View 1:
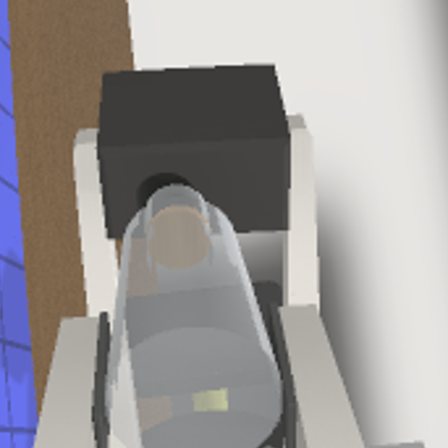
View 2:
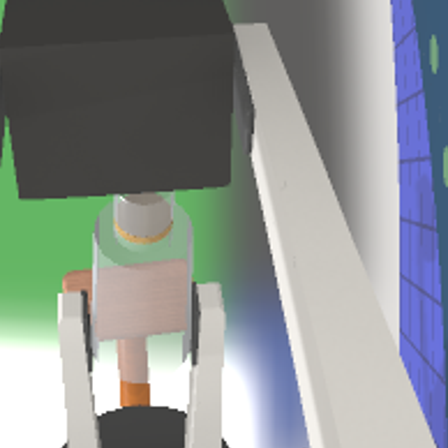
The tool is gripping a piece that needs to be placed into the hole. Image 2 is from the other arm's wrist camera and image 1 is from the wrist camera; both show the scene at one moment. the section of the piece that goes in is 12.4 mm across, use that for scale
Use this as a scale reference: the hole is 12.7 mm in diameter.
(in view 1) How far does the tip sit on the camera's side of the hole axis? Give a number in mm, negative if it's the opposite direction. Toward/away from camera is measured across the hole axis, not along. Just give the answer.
1.0
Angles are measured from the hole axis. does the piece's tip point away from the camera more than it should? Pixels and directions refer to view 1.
yes
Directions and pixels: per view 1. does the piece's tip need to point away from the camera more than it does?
no
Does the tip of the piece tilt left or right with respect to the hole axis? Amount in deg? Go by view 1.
Left, 1°
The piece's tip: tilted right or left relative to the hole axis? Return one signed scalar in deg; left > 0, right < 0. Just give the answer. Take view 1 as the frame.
1
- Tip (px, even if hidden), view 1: (176,211)
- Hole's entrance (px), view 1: (165,197)
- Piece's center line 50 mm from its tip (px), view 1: (189,349)
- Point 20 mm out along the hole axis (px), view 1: (167,258)
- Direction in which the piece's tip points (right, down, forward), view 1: [-0.05, -0.48, 0.88]
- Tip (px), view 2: (144,182)
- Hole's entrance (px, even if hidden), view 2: (154,160)
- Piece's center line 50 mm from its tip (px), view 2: (141,312)
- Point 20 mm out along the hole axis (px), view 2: (156,234)
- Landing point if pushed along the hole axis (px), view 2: (143,158)
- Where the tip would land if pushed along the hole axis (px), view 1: (175,193)
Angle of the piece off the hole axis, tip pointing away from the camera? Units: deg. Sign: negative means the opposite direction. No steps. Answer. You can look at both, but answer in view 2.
-10
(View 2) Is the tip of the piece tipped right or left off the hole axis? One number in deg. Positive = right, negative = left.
2
